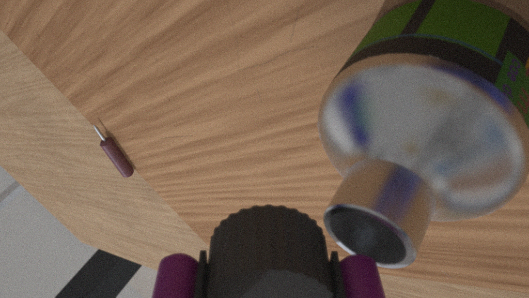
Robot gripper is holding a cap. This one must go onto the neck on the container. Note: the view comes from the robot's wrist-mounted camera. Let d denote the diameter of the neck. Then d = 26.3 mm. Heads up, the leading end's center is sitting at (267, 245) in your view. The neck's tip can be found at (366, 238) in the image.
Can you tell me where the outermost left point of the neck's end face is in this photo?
(325, 214)
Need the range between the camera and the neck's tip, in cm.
11.9 cm
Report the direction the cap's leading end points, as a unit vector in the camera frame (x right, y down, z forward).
[-0.01, -0.61, 0.79]
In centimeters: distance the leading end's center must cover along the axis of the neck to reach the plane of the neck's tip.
1.14 cm
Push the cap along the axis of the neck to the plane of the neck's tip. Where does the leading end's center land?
(287, 215)
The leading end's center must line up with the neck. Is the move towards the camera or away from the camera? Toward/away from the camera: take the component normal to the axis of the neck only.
Towards
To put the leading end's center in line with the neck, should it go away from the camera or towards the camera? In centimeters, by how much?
Towards, 1.26 cm
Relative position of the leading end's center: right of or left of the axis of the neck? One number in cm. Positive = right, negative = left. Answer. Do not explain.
-2.24
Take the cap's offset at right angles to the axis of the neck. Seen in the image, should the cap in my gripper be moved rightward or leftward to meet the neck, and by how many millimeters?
Rightward, 22.4 mm
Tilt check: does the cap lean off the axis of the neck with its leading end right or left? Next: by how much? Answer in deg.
Left, 28°
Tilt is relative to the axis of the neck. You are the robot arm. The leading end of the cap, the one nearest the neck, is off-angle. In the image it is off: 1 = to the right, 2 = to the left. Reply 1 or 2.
2
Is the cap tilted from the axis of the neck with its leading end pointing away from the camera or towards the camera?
Away
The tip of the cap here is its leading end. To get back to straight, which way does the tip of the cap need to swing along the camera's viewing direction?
Toward the camera
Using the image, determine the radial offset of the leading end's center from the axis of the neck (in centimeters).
2.57 cm
